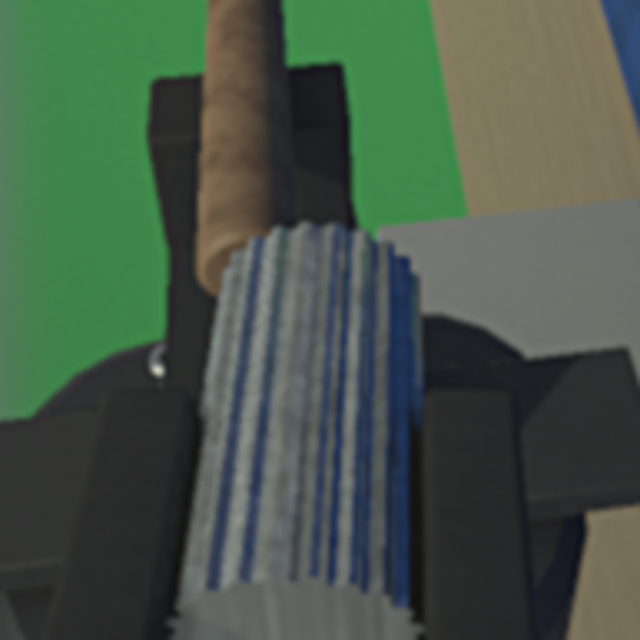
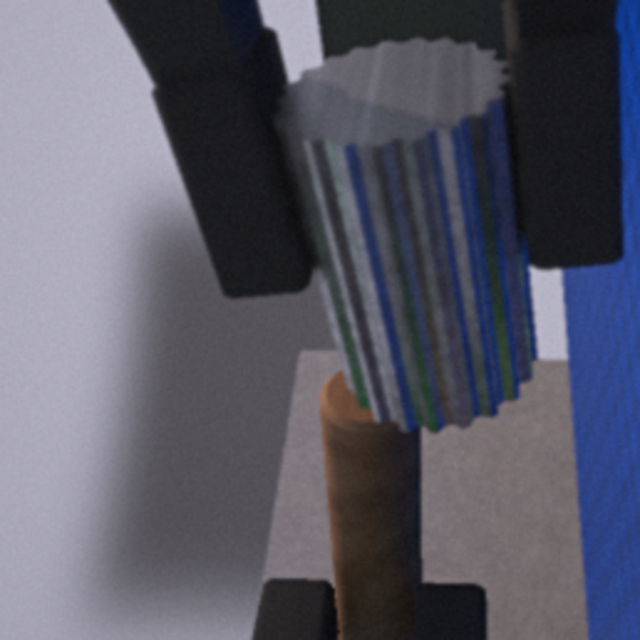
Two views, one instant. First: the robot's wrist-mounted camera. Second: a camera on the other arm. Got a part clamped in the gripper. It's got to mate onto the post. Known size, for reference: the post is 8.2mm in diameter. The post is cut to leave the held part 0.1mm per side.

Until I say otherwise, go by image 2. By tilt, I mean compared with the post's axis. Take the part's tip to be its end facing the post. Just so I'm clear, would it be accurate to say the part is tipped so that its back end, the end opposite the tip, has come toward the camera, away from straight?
Yes
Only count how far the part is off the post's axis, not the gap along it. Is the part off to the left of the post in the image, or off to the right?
It's off to the right.
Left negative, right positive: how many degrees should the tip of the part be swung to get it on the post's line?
-8°
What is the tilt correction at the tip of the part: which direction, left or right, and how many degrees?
Left, 8°
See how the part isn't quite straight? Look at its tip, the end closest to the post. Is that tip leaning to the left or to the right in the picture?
Right
